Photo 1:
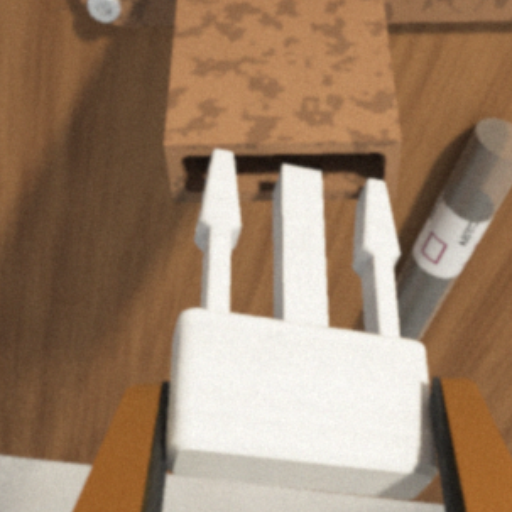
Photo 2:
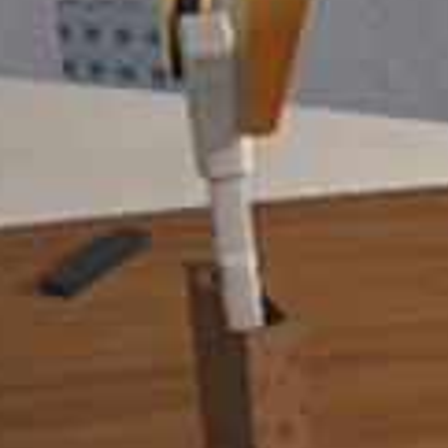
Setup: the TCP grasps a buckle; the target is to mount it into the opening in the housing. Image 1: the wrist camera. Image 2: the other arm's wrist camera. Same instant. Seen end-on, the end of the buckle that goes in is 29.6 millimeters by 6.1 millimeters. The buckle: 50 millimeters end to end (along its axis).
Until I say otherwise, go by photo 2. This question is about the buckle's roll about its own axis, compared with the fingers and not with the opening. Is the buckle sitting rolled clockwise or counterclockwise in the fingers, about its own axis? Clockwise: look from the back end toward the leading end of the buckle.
clockwise
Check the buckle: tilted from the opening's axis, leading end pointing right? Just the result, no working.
yes
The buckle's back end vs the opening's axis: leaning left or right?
left
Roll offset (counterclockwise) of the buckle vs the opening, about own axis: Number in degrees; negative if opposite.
-15
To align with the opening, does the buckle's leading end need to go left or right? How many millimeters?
1 mm right
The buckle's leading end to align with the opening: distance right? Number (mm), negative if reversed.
1
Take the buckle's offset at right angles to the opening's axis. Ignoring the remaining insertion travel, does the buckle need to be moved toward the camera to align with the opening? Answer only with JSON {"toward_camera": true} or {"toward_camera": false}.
{"toward_camera": false}
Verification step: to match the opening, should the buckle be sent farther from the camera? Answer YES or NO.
YES
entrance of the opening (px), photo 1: (284, 172)
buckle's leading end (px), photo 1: (296, 180)
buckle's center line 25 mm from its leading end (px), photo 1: (299, 311)
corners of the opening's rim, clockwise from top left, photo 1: (179, 155), (386, 152), (383, 189), (185, 192)
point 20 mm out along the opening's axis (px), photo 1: (286, 270)
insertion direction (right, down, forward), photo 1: [-0.04, -0.82, 0.57]
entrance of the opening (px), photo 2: (242, 291)
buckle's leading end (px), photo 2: (239, 295)
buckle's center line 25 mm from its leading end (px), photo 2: (223, 172)
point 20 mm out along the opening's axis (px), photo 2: (234, 193)
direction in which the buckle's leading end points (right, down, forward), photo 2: [0.10, 0.86, 0.50]
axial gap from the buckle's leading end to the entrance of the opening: 0 mm
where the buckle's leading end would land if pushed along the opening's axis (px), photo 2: (239, 296)
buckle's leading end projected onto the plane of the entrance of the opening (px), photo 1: (296, 179)
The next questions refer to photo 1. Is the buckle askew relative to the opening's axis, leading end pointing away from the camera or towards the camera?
towards
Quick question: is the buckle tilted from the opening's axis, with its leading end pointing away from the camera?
no
